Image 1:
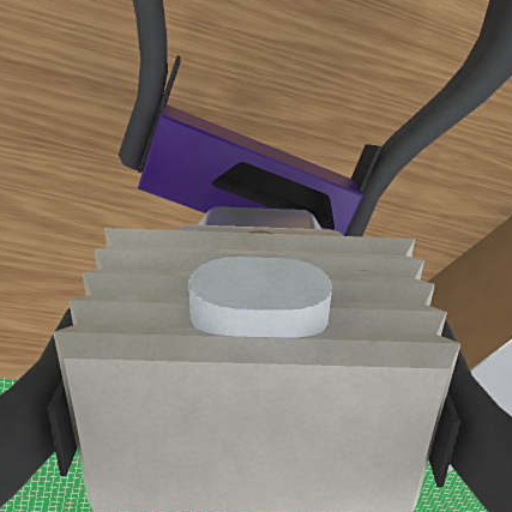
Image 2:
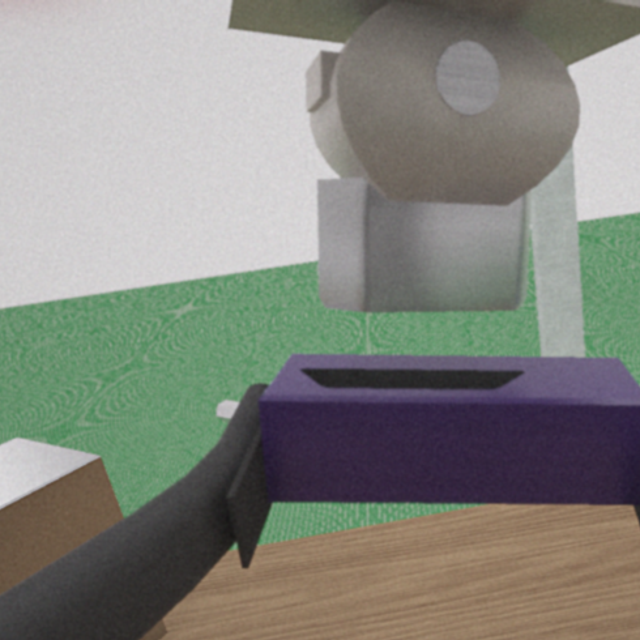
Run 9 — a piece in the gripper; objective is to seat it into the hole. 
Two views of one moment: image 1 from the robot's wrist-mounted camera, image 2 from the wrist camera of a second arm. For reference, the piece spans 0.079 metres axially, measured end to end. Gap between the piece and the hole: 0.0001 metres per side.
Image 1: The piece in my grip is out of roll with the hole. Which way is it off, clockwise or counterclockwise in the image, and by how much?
Counterclockwise, by 20°.

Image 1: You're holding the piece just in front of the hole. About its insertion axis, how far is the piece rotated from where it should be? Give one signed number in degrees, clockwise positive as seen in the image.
-20°

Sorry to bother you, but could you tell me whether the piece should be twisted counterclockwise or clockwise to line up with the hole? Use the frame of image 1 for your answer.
Clockwise

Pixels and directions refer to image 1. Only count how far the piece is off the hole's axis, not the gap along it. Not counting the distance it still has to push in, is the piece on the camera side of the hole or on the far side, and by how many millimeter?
On the far side, 3 mm.

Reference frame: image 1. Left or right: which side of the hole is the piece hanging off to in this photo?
left

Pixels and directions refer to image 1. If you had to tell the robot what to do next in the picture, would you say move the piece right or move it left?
I'd say move it right.

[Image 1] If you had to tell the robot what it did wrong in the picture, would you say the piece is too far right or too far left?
I'd say it's too far left.

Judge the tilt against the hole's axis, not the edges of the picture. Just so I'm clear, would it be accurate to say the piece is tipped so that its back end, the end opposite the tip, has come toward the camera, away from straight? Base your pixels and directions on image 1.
No

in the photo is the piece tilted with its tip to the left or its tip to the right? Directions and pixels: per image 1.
right

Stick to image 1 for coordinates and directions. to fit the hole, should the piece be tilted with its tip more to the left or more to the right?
left

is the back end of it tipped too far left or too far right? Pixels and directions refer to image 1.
left
